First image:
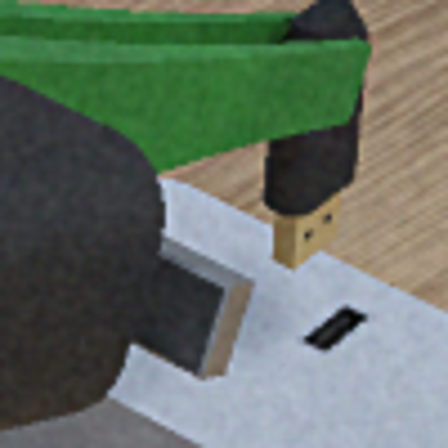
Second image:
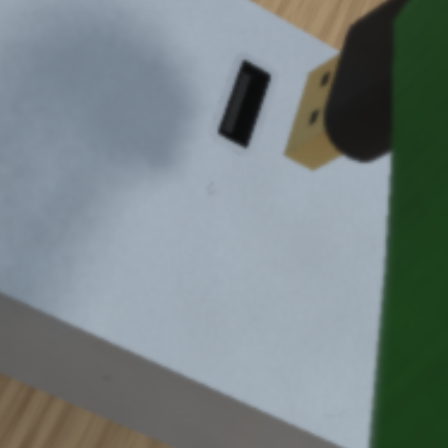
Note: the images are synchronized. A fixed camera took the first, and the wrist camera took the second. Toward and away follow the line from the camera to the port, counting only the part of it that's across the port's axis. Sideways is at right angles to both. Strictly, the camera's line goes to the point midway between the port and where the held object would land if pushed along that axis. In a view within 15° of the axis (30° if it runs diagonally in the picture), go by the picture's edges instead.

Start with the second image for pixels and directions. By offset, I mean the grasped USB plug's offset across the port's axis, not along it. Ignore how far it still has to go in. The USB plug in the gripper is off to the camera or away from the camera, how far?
To the camera, 9 mm.
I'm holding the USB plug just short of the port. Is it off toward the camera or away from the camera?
It's off toward the camera.
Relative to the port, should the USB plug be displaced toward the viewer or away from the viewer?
Away from the viewer
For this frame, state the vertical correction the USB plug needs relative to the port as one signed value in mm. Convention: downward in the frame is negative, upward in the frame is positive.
+6 mm
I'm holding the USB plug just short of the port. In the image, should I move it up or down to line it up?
up
